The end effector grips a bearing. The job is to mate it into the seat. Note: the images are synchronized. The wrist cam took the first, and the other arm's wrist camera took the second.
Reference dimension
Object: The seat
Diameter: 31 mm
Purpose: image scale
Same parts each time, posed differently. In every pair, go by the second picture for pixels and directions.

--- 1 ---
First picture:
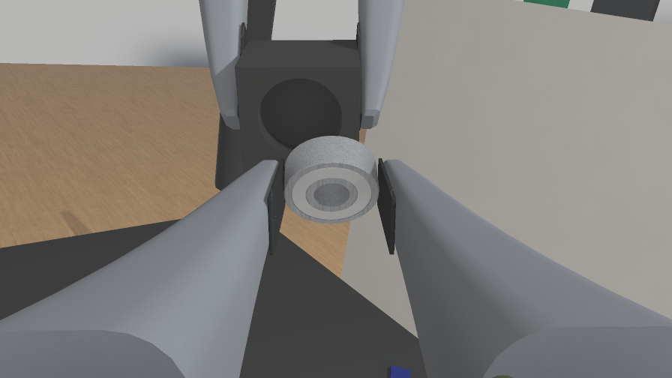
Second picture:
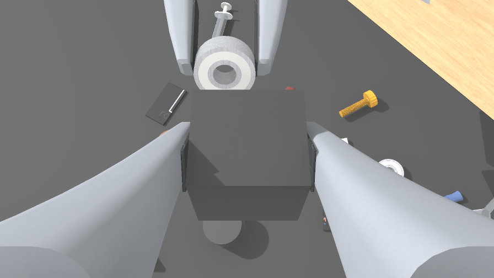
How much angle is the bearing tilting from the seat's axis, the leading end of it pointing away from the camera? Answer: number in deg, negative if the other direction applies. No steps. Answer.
-21
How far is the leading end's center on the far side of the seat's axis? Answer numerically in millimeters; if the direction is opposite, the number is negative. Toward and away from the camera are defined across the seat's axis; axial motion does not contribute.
8
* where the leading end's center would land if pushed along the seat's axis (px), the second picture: [223, 123]
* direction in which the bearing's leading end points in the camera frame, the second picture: [0.02, 0.66, -0.75]
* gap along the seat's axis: 27 mm

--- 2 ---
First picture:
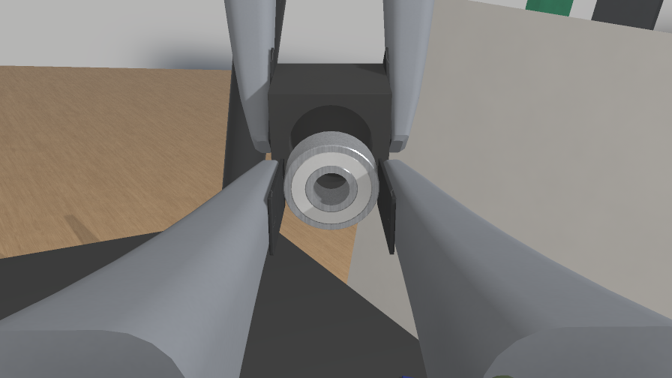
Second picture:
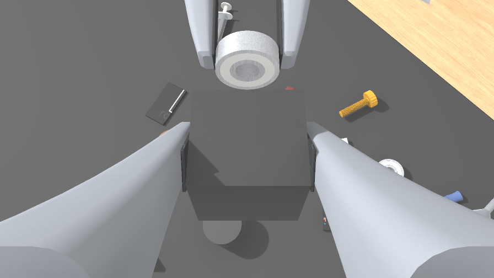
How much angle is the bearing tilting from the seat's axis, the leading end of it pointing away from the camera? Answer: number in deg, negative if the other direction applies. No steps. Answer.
0
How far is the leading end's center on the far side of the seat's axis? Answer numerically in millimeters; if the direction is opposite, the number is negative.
0
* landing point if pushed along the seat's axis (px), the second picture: [247, 115]
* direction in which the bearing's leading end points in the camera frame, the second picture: [0.00, 0.89, -0.46]
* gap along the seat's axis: 24 mm

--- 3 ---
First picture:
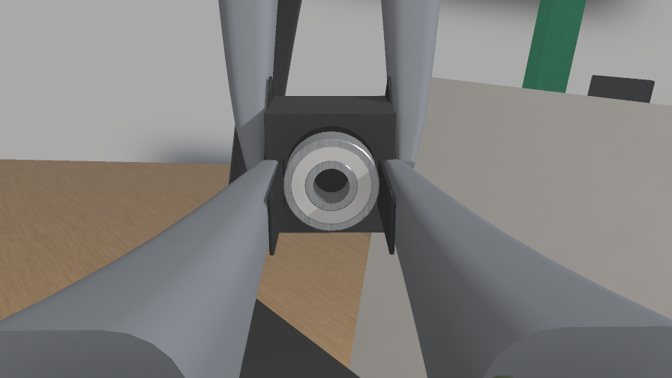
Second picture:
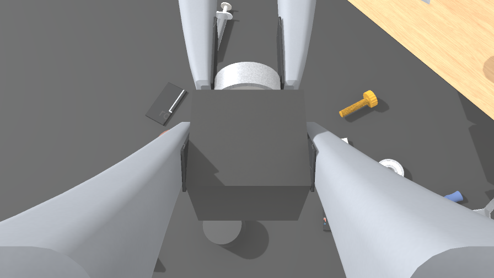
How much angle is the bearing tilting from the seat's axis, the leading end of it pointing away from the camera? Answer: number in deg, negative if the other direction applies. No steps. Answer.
0
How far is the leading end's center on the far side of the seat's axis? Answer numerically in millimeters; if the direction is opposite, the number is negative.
0
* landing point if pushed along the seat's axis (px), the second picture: [247, 115]
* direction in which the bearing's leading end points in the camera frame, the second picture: [0.00, 0.89, -0.46]
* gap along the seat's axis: 6 mm

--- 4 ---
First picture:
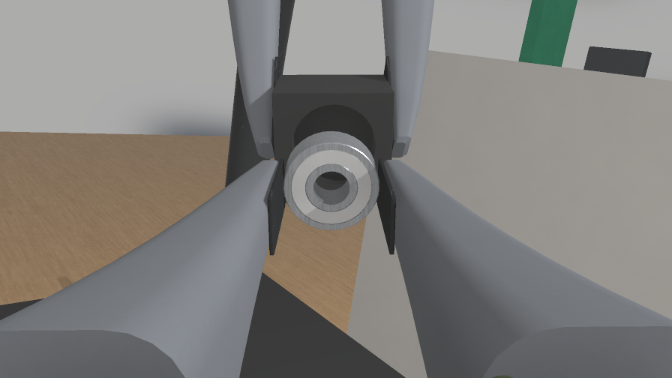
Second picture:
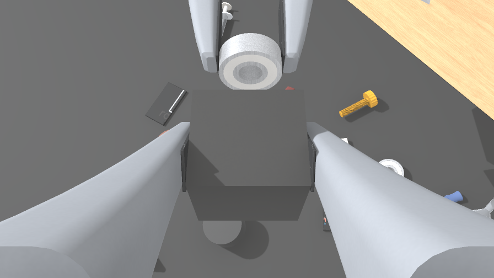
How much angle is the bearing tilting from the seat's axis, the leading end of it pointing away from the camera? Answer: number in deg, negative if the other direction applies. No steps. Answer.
-3
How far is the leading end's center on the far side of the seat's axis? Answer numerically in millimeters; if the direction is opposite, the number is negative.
3
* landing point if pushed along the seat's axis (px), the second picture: [250, 118]
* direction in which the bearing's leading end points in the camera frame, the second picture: [0.01, 0.86, -0.51]
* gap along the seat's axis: 25 mm
